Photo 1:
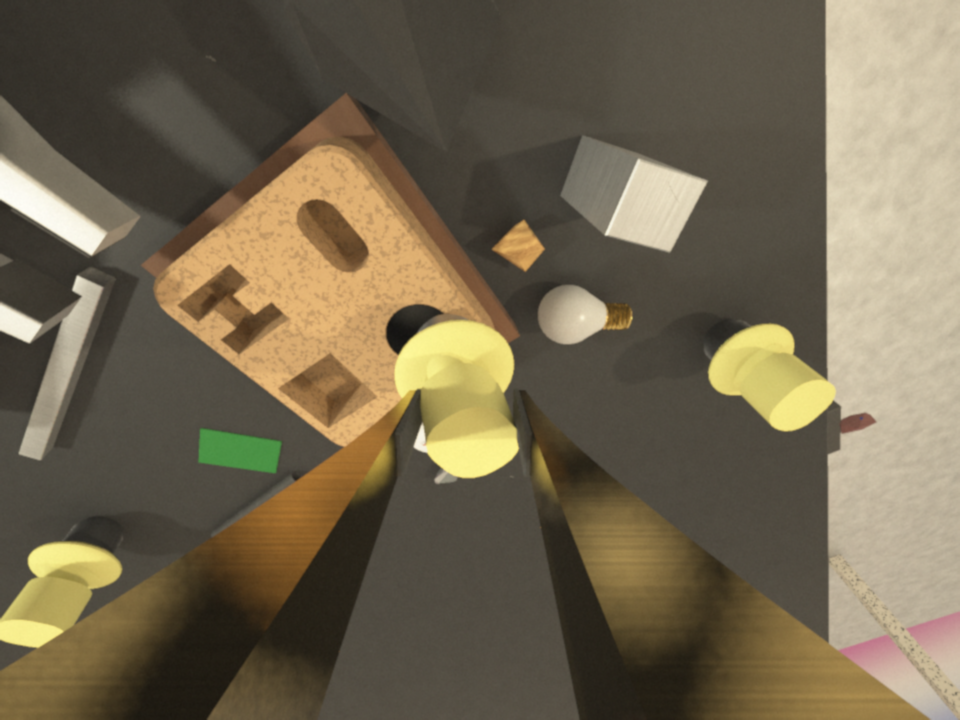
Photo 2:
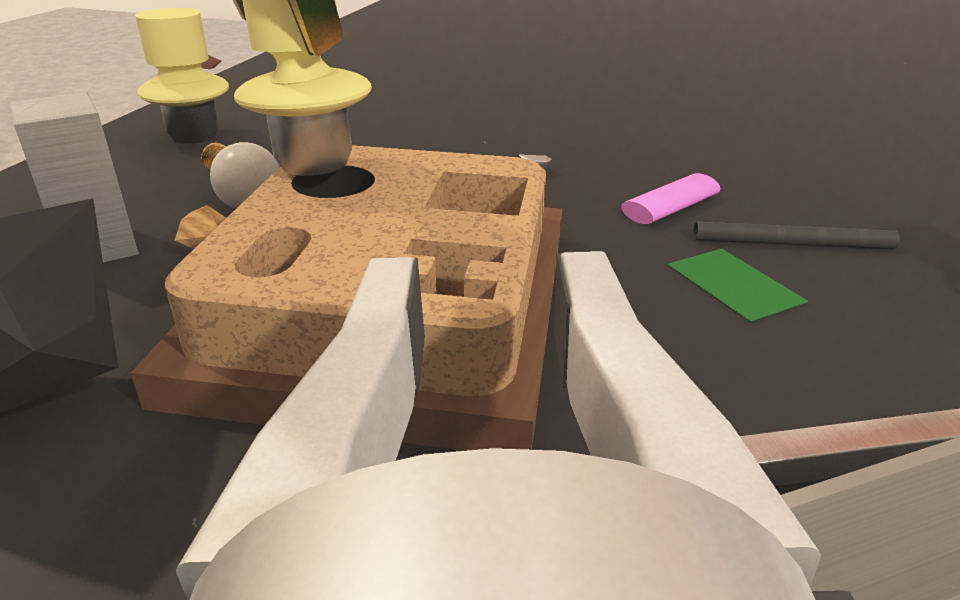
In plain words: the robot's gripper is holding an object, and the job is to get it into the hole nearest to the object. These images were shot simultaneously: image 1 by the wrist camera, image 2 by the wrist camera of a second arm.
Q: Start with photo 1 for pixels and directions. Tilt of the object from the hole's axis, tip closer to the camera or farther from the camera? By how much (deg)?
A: 1 degree closer

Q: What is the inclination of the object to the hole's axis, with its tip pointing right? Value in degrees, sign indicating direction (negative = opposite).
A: -5

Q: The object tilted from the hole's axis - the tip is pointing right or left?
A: left

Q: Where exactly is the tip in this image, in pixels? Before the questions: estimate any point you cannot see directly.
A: (445, 337)

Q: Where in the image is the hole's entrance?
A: (419, 334)

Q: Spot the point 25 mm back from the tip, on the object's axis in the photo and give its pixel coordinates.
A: (454, 370)

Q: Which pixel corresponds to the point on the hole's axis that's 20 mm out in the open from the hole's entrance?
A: (420, 359)

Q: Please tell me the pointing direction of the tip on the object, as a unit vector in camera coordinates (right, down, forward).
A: [-0.20, -0.57, 0.80]

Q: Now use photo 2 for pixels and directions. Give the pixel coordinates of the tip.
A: (315, 165)

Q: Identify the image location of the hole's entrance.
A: (333, 180)

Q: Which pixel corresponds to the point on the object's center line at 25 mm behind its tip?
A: (304, 95)

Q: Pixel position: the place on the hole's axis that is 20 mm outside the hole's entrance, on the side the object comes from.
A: (327, 125)

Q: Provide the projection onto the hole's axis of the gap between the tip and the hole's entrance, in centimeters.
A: 0.25

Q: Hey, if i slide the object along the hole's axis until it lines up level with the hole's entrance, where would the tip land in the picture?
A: (315, 171)

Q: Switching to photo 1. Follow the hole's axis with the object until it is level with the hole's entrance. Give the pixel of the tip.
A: (445, 334)

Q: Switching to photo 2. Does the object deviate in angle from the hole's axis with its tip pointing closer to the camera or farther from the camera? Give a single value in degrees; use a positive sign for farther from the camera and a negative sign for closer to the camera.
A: -4

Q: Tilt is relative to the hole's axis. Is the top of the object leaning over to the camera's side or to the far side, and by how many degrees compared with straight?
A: To the far side, 4 degrees.
